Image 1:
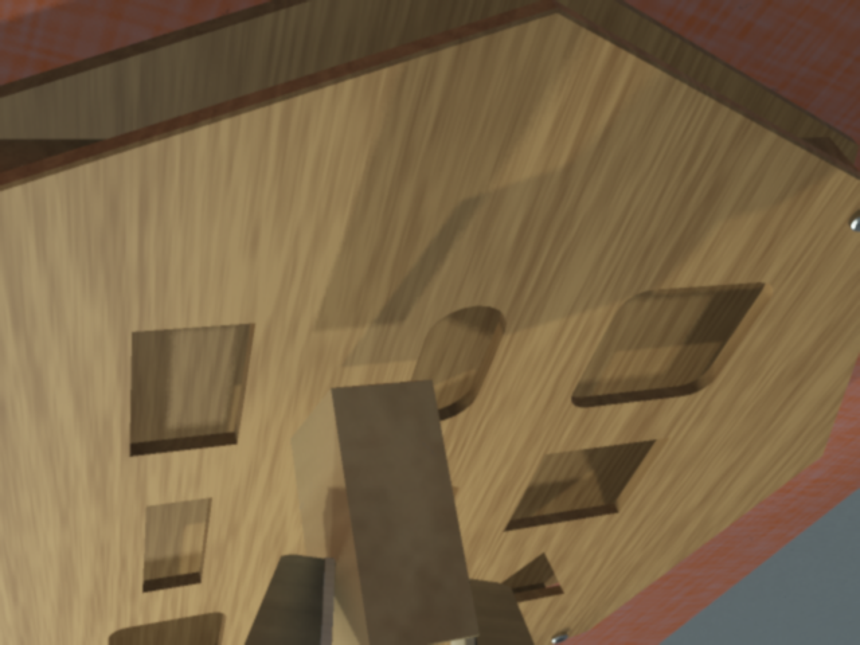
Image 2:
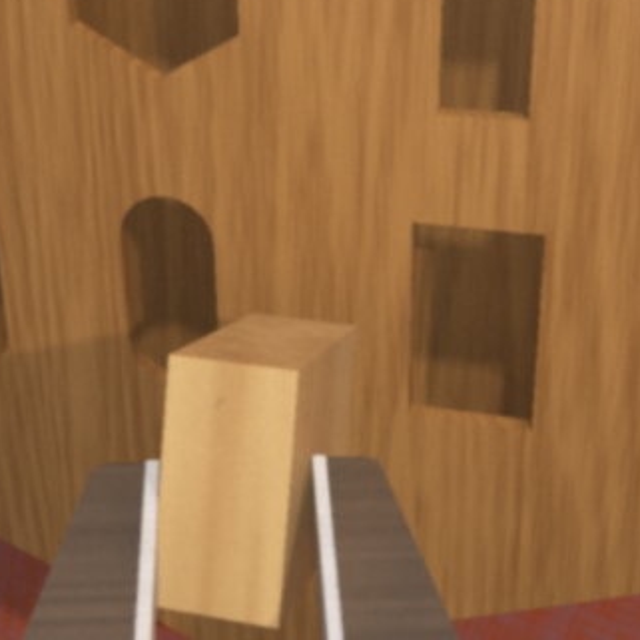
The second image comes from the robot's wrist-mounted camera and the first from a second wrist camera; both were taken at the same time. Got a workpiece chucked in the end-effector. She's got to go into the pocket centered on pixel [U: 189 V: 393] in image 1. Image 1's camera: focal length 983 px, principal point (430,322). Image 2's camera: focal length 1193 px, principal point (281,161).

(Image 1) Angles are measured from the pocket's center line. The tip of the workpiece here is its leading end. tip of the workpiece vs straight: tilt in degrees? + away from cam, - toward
-21°
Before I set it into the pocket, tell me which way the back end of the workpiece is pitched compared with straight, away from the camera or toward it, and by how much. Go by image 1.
Away from the camera by 21°
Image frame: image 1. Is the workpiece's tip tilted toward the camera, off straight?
Yes.
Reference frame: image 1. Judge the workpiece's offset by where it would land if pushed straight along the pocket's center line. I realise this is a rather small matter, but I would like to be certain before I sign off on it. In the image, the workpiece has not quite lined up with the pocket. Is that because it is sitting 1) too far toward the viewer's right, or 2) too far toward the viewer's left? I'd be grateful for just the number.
1
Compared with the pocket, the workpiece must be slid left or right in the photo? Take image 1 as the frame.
Left
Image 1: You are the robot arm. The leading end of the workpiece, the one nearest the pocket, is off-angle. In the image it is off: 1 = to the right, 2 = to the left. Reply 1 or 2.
1
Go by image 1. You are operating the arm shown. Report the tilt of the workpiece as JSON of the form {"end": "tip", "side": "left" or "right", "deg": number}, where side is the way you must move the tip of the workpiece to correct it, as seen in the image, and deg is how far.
{"end": "tip", "side": "left", "deg": 6}
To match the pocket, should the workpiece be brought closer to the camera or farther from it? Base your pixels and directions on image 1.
Farther
